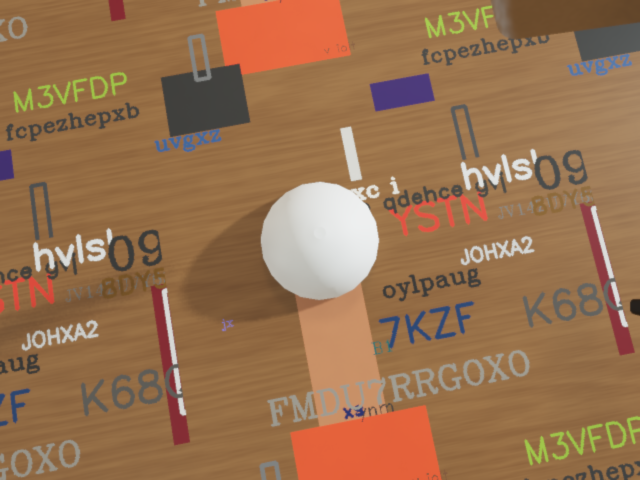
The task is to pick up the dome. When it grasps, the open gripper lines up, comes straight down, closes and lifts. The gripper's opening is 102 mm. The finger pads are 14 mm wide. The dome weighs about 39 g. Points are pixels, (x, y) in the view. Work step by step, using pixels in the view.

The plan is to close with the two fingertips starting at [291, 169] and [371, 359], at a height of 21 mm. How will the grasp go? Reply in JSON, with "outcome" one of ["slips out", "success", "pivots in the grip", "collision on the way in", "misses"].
Way in: clear.
The fingers overlap it by 10 mm from their tips.
They meet a corner or a slope.
That's too steep for friction to hold.
Answer: {"outcome": "slips out"}
